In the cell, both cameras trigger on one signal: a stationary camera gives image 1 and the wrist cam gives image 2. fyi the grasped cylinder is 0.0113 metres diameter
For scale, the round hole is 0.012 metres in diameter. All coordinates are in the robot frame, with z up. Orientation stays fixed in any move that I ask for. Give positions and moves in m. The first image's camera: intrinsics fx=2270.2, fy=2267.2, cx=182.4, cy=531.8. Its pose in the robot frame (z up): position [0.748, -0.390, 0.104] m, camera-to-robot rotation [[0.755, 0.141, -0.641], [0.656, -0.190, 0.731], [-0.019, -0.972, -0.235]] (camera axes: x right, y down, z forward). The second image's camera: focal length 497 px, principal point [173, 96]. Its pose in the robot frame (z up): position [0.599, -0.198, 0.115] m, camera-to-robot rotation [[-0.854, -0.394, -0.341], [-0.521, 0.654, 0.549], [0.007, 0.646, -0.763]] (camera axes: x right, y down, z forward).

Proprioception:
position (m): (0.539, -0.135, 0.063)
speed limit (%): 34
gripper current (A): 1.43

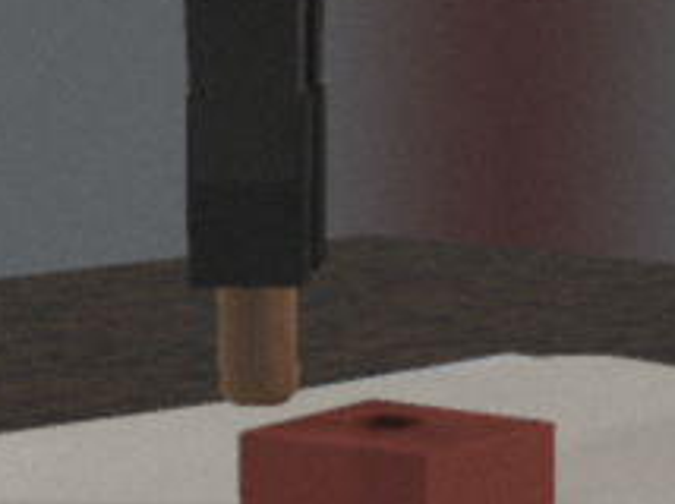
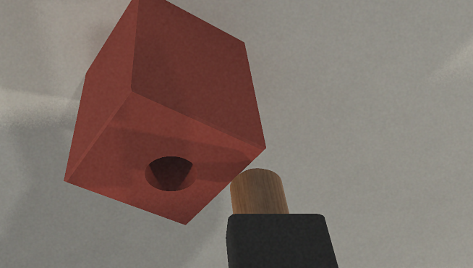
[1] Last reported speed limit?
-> 34%

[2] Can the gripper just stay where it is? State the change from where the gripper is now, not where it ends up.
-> (0.000, 0.000, 0.000)
